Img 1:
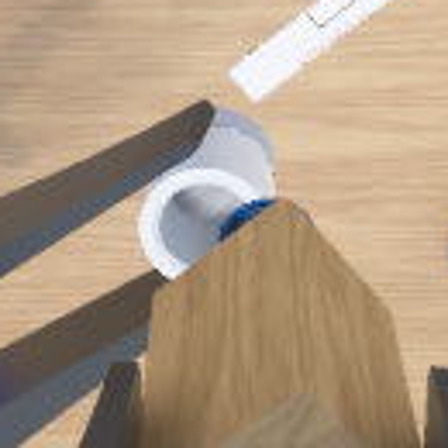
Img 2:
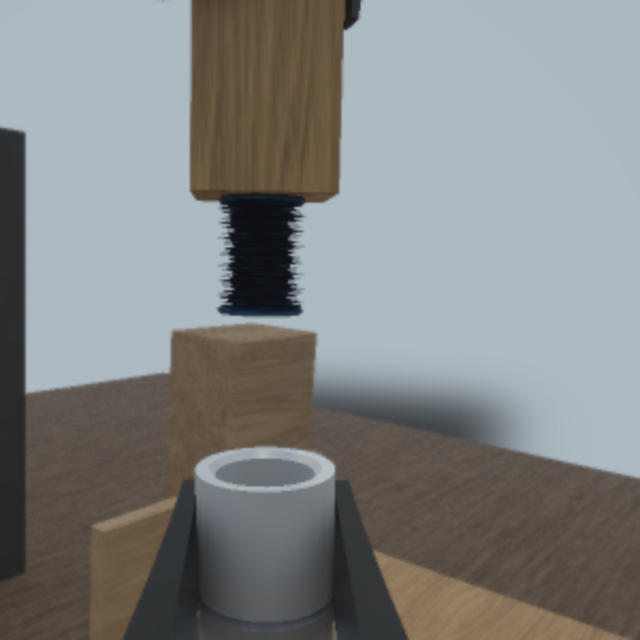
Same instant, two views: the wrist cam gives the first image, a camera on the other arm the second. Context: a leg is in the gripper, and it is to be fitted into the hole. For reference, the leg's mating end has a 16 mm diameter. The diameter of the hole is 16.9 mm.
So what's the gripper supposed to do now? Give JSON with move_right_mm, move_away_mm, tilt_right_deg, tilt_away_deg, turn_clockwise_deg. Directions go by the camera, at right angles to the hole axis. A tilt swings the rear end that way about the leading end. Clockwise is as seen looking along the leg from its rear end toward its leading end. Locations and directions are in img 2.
{"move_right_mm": 0.6, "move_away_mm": -14.8, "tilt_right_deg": -2, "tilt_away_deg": -2, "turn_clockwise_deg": 0}
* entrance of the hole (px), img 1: (205, 230)
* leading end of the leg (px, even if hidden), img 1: (268, 242)
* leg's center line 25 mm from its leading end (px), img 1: (273, 323)
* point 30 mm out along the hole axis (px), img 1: (193, 313)
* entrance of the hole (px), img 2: (265, 467)
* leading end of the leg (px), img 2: (260, 313)
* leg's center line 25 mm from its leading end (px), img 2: (262, 171)
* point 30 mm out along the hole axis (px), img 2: (263, 287)
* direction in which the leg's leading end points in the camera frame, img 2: [-0.01, 0.99, 0.16]
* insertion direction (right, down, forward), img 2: [0.01, 0.98, 0.19]
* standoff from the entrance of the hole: 24.2 mm
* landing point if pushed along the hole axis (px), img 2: (261, 442)
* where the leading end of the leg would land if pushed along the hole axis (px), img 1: (270, 181)
